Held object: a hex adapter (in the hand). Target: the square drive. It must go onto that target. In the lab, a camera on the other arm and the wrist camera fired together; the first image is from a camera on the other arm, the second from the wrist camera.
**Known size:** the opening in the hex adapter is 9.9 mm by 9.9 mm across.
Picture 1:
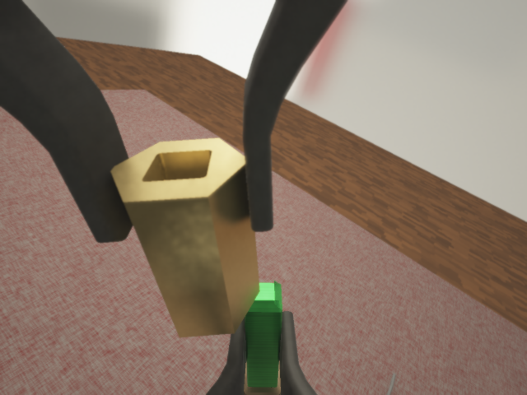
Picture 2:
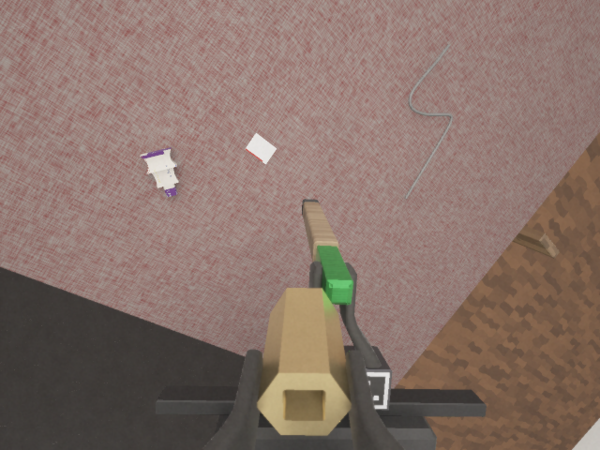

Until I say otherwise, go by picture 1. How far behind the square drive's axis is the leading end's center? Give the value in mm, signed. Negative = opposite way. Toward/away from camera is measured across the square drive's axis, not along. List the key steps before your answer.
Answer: Picture 1: leading end at (211,295), square drive at (263,291)
Picture 2: leading end at (304,312), square drive at (339,295)
Let g be the gap along the axis, d the offset away from picture 1's camera, and s the offset to the right in picture 1
s ≈ -12.8 mm
In picture 1 it looks -1.1 mm out along the axis: 0.66 g + 0.74 d + 0.09 s = -1.1
In picture 2 it looks 1.9 mm out along the axis: 0.5 g - 0.84 d + 0.22 s = 1.9
Solving: g = 3.8 mm, d = -3.3 mm
So: -3.3

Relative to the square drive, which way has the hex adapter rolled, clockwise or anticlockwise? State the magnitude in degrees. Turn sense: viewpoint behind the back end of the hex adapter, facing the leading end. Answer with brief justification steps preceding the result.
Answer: Across its leading end, its midline runs from (166,298) to (257,292)
Matched to the square drive, that would run from (167,296) to (257,294)
So it's rolled about 4° anticlockwise
So: 4° anticlockwise

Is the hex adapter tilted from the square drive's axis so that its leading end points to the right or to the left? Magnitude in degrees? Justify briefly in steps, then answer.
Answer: Leading end at (211,295)
30 mm back along its center line: (186,190)
If it were straight, that would be at (198,182)
The difference has a component of 11.0 px to the left
At about 5.71 px/mm, that's 11.0 / 5.71 = 1.9 mm
Its back end leans asin(1.9 / 30) = 4° that way, so its leading end points to the right
So: 4° right

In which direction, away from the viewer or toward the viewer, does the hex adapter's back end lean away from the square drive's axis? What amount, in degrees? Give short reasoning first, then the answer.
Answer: Leading end at (211,295)
30 mm back along its center line: (186,190)
If it were straight, that would be at (198,182)
The difference has a component of 6.6 px toward the viewer
At about 2.65 px/mm, that's 6.6 / 2.65 = 2.5 mm
Its back end leans asin(2.5 / 30) = 5° that way, so its leading end points away from the viewer
So: 5° toward

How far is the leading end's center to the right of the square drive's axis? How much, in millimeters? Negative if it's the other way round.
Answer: -12.8

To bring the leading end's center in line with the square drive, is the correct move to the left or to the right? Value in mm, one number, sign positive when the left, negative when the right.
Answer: -12.8
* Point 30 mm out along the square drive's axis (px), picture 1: (265,189)
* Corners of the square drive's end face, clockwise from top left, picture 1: (249,279), (278,280), (279,304), (247,303)
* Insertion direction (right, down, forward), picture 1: [-0.01, 0.87, 0.50]
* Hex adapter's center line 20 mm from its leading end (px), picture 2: (304,357)
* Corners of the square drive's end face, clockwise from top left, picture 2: (329,284), (352,285), (349,305), (327,304)
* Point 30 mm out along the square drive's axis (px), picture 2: (359,352)
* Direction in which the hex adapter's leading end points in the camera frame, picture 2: [0.01, -0.36, 0.93]
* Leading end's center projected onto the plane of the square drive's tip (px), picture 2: (303,306)
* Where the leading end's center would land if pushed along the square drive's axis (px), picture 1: (213,306)

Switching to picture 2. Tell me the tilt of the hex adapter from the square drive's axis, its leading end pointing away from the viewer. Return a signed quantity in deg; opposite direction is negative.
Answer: -4

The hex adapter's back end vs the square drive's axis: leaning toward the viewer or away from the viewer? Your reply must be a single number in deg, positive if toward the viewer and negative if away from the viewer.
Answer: -4
